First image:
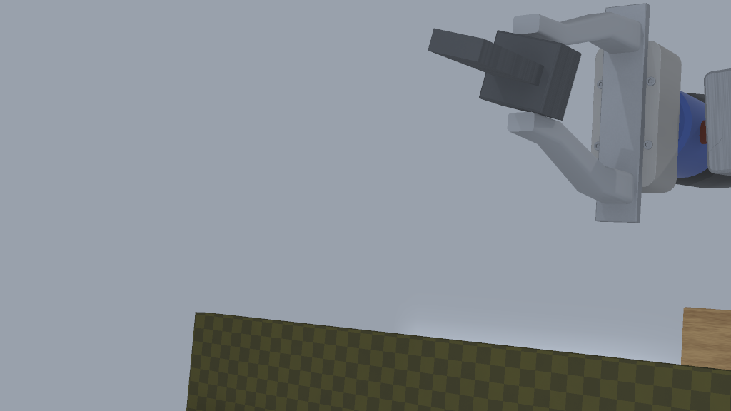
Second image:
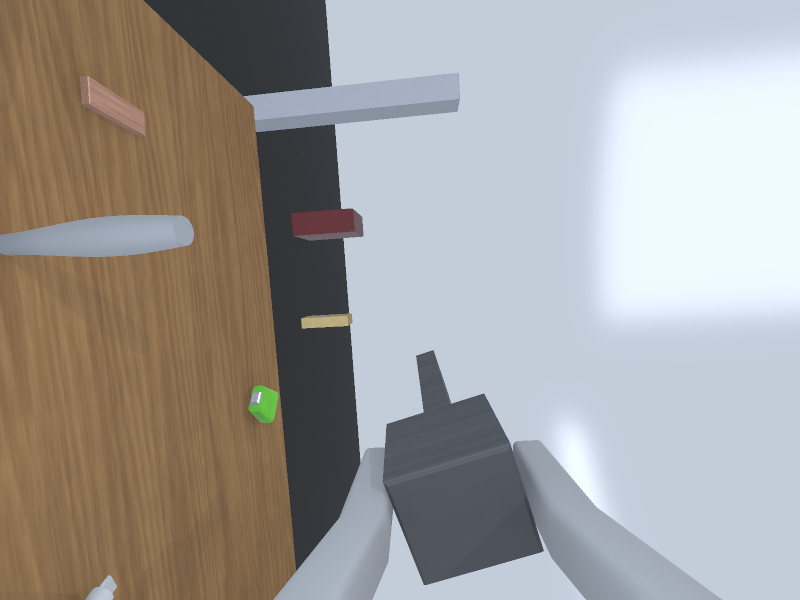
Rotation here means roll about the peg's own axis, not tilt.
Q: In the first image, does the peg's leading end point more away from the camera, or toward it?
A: toward
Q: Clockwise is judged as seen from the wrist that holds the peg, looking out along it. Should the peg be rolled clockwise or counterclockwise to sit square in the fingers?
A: clockwise
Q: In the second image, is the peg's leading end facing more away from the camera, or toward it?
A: away
